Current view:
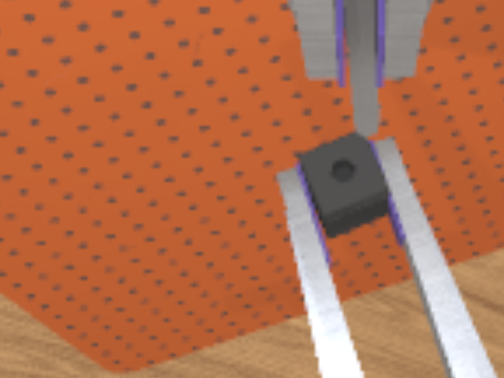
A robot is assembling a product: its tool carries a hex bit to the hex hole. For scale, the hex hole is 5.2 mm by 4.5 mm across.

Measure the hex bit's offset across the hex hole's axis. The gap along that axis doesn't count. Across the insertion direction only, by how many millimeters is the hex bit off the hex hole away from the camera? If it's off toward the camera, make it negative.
+1.4 mm

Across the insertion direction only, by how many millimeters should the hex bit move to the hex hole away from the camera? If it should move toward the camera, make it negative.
-1.4 mm

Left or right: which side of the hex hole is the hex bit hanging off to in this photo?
right

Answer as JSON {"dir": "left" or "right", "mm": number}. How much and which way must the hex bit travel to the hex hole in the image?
{"dir": "left", "mm": 5.0}
